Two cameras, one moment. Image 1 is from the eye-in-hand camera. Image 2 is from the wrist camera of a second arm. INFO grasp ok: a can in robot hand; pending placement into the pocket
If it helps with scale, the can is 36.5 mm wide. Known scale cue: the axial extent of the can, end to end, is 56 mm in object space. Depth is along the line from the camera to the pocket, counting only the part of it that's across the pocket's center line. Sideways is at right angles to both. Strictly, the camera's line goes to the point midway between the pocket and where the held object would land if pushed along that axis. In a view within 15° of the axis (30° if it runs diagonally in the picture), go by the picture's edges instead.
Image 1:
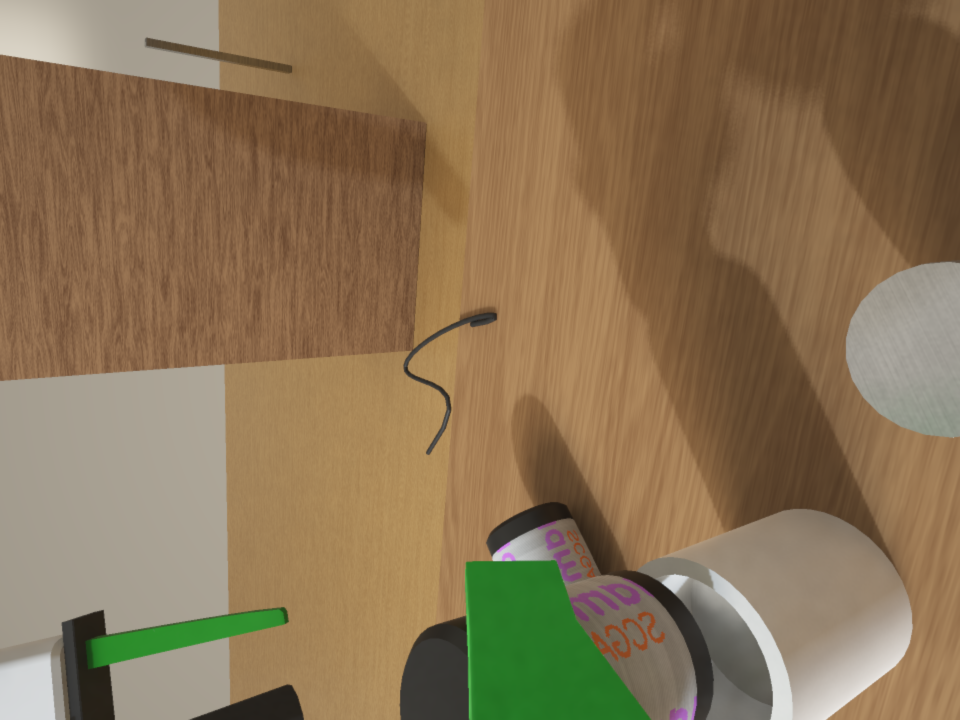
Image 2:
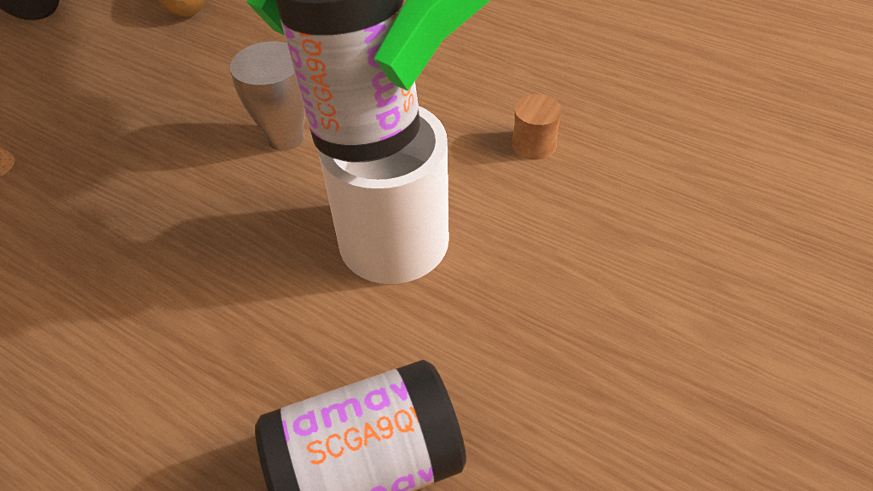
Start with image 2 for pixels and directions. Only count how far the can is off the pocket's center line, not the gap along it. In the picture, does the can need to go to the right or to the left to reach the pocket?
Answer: It needs to go to the right.

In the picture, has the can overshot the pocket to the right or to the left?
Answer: It has overshot to the left.

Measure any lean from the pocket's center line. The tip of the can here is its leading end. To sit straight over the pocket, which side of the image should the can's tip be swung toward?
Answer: Left

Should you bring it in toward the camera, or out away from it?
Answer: Out away from it

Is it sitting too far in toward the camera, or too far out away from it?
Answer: Too far in toward the camera

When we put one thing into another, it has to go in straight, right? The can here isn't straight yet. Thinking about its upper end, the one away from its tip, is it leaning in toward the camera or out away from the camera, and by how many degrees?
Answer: Out away from the camera, 8 degrees.
